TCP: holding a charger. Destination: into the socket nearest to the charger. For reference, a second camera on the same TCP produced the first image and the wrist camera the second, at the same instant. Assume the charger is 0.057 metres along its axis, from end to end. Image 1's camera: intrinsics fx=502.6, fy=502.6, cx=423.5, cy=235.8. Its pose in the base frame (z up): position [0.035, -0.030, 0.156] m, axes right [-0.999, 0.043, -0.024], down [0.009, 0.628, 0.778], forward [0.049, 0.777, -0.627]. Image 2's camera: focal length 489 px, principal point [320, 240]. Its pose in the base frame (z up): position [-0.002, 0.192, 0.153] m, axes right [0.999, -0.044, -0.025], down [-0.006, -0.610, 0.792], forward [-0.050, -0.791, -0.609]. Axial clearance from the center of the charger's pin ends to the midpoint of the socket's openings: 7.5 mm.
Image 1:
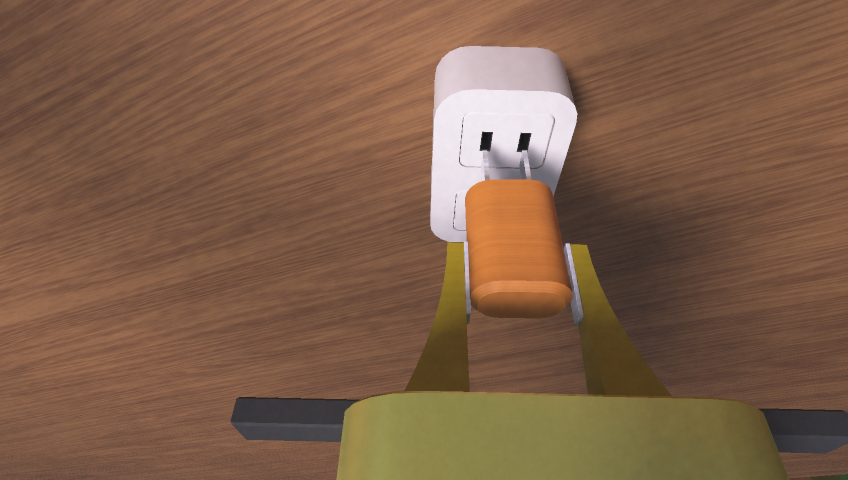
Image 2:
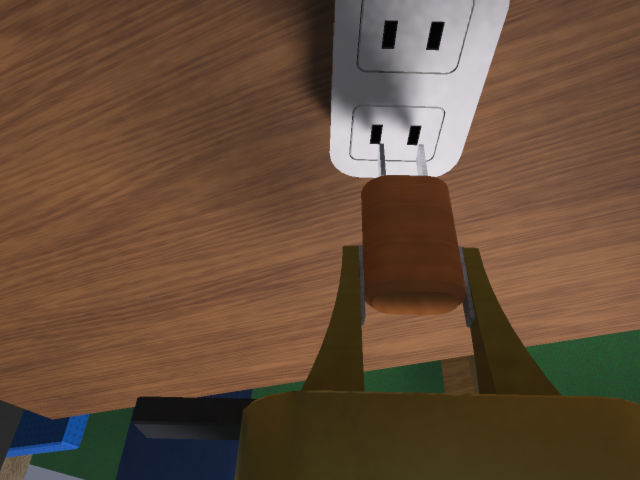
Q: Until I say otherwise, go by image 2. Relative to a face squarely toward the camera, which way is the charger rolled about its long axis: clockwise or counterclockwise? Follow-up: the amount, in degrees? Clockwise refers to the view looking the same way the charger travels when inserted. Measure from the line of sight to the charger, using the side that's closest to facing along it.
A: clockwise, 11.2 degrees
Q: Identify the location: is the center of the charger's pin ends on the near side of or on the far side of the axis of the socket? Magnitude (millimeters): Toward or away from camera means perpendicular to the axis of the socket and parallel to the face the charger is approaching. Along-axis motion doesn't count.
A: far side, 0.3 mm
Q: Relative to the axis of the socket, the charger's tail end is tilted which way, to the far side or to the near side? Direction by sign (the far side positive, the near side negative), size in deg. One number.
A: +1.2
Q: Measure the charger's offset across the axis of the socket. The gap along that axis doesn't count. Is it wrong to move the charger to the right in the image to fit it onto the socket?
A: Yes
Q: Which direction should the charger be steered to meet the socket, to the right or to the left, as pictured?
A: It should be steered to the left.
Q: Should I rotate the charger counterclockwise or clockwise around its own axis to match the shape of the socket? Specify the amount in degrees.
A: clockwise, 1.2 degrees
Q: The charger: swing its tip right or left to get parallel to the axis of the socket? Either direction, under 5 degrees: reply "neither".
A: neither
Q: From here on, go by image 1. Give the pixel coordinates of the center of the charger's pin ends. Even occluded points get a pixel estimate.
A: [503, 157]
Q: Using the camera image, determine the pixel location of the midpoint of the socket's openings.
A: [505, 142]
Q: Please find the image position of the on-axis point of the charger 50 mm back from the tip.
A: [518, 283]
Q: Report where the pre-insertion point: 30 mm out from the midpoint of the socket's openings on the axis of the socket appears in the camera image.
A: [512, 208]
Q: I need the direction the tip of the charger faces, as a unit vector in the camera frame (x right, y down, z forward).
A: [0.02, -0.77, 0.64]
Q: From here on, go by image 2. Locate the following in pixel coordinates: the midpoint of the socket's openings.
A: [395, 135]
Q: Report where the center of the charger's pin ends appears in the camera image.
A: [400, 150]
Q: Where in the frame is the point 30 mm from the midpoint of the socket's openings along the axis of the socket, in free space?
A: [401, 201]
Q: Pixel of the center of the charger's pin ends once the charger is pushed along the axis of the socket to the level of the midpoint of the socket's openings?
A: [398, 135]
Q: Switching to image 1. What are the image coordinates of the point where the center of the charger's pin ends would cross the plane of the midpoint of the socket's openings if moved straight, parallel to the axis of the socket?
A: [501, 142]
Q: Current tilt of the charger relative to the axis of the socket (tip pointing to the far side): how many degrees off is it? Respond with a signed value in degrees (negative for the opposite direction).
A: +1.2
